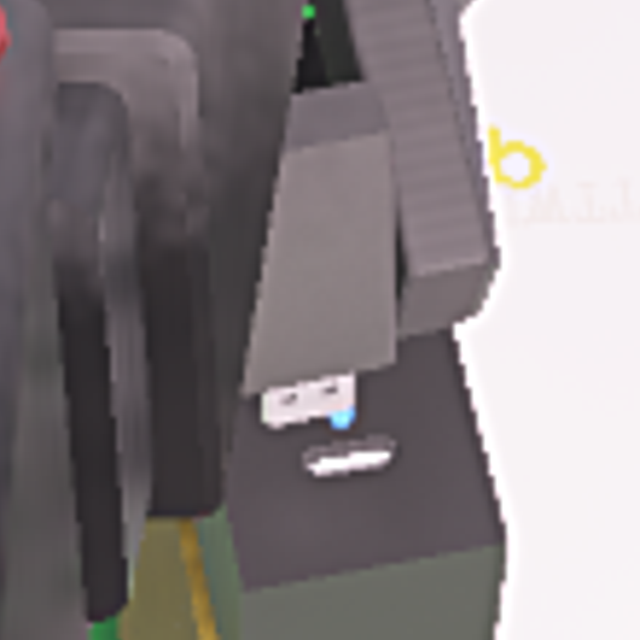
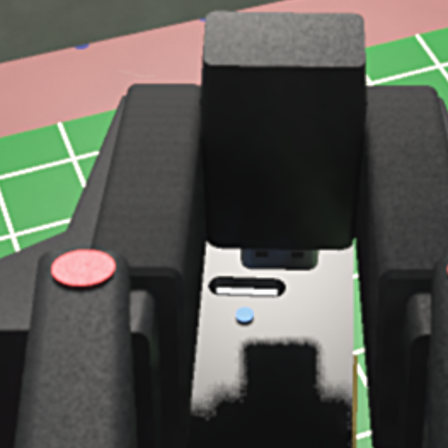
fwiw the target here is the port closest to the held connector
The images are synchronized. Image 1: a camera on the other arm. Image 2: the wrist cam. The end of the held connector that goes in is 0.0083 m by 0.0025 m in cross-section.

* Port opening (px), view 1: [349, 456]
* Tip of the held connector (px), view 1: [308, 408]
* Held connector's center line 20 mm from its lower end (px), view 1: [304, 252]
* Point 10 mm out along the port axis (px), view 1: [354, 396]
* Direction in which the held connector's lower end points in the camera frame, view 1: [-0.04, 0.78, 0.63]
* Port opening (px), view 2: [247, 286]
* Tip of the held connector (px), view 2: [279, 261]
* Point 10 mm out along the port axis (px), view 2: [246, 224]
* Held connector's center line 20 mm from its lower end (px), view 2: [282, 148]
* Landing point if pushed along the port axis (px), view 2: [279, 300]
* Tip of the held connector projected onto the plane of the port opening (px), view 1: [306, 446]

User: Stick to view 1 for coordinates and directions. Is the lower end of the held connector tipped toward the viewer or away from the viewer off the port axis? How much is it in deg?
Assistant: Toward, 9°

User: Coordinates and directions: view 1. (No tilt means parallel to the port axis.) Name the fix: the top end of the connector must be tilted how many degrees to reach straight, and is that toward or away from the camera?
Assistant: 9 degrees toward the camera

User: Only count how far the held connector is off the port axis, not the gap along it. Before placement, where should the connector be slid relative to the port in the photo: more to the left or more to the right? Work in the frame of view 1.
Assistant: It should be slid more to the right.

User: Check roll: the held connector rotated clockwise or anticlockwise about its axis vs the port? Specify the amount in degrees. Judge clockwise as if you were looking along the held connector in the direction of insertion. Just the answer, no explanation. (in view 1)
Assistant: Anticlockwise, 2°

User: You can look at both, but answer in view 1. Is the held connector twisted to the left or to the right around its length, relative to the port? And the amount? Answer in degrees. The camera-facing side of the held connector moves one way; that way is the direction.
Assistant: Right, 2°

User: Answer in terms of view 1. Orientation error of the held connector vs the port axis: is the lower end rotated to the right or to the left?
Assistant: Right

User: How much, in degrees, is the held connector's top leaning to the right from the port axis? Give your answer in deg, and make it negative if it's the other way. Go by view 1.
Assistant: -3

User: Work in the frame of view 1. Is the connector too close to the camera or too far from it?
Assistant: Too far

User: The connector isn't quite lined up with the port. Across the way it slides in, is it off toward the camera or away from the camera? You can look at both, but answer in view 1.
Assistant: away
